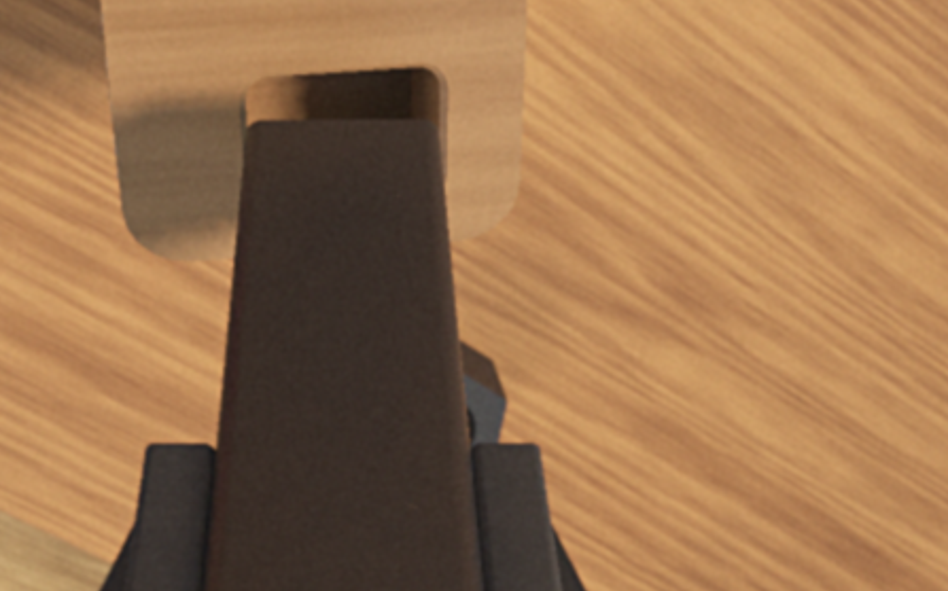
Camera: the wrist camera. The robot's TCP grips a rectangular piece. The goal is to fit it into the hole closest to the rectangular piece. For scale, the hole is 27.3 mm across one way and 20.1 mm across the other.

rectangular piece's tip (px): (342, 179)
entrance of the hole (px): (345, 139)
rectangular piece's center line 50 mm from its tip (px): (342, 415)
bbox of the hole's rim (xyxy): [245, 67, 441, 209]
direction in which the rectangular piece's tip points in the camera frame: [0.00, -0.57, 0.82]
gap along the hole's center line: 16.7 mm
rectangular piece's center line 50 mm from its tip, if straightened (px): (399, 388)
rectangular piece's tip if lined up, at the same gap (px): (360, 193)
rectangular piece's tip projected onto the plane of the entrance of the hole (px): (328, 126)
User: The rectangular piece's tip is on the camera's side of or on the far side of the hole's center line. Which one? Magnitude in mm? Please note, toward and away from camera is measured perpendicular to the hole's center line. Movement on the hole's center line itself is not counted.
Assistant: camera's side, 2.7 mm
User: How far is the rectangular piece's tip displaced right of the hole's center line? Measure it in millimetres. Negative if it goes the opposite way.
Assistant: -1.8
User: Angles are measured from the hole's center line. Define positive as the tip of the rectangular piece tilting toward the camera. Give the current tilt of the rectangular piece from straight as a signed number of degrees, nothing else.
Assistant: 2.1
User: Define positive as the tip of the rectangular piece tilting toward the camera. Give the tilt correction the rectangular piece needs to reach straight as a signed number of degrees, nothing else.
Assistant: -2.1
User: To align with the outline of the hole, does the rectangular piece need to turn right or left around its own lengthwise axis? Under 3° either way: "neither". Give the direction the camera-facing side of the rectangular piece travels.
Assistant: neither
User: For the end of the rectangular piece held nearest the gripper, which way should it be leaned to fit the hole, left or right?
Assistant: right
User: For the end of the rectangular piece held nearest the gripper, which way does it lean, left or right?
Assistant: left
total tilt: 8.0°
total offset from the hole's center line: 3.3 mm
